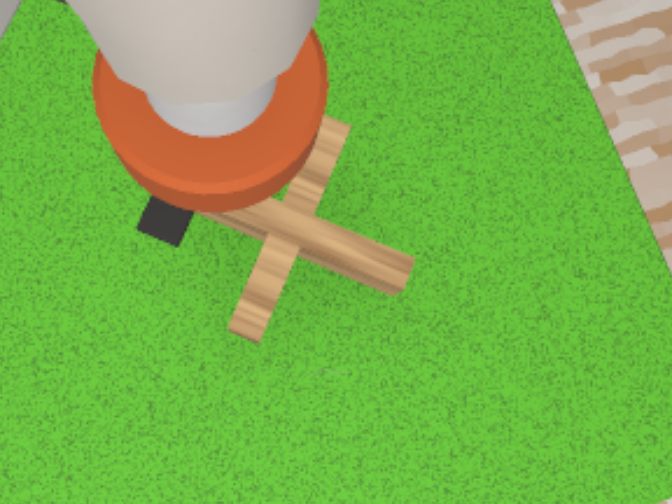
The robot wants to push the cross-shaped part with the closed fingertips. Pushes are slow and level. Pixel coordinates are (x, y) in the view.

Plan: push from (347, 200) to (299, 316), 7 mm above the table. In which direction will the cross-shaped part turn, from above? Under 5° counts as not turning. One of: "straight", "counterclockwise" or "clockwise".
clockwise
